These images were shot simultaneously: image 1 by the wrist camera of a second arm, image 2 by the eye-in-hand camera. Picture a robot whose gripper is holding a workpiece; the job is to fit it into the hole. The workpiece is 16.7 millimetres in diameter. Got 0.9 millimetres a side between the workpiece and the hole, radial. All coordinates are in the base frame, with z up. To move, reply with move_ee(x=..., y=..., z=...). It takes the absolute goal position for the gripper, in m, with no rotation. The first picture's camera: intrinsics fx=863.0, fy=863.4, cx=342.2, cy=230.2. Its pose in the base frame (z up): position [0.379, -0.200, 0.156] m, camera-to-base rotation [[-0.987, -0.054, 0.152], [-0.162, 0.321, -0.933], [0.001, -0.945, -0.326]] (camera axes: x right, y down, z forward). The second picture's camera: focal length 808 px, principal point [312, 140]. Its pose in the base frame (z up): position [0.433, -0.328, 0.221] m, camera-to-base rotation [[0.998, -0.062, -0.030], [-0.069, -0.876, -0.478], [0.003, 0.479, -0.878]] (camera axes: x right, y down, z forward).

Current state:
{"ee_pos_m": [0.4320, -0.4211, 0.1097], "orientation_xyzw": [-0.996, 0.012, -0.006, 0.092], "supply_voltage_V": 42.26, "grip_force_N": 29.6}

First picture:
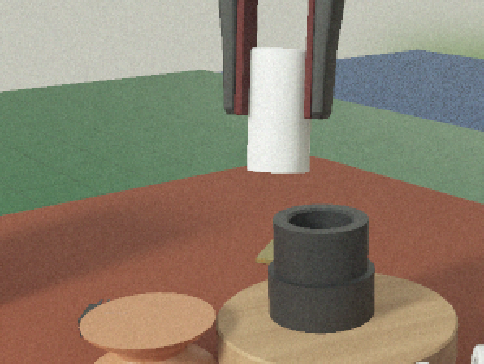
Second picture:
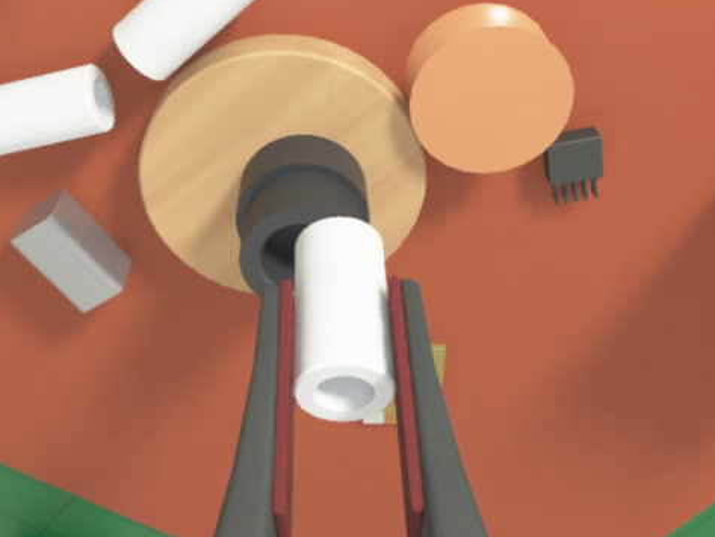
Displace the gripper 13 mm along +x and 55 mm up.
move_ee(x=0.4450, y=-0.4211, z=0.1647)

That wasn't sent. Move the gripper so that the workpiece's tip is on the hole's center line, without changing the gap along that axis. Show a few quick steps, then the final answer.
Now at [0.4320, -0.4211, 0.1097]
Move by [-0.0085, -0.0165, 0.0000]
x: 0.4320 - 0.0085 = 0.4235
y: -0.4211 - 0.0165 = -0.4376
z: 0.1097 + 0.0000 = 0.1097
Final answer: move_ee(x=0.4235, y=-0.4376, z=0.1097)
